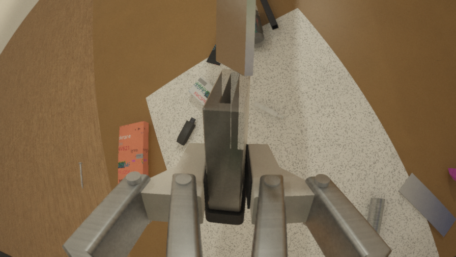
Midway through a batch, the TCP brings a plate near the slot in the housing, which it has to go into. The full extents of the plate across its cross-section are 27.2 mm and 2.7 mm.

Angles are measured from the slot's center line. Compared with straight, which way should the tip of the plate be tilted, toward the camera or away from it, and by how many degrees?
Away from the camera, 5.2°

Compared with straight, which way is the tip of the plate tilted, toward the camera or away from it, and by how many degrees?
Toward the camera, 5.2°

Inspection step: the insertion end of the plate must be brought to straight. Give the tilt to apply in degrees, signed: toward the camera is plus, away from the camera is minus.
-5.2°

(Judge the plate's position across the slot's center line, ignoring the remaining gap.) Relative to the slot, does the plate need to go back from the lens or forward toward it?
Forward toward the lens, 6.5 mm.
